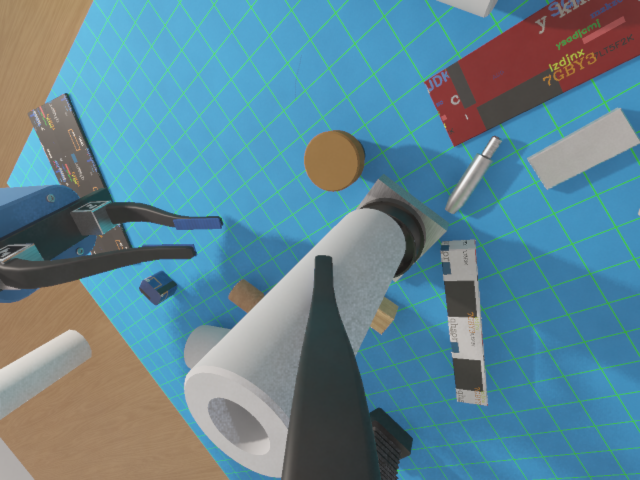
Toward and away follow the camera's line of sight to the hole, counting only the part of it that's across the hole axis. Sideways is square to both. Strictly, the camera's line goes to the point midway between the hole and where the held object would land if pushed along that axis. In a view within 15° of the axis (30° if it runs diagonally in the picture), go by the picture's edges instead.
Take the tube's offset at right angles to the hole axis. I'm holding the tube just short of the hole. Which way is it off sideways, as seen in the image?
Left.
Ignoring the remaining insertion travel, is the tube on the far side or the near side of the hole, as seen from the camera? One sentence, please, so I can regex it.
It is on the near side.
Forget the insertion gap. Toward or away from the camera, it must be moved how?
Away from the camera
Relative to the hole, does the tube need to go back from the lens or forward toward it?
Back from the lens, 3.5 mm.
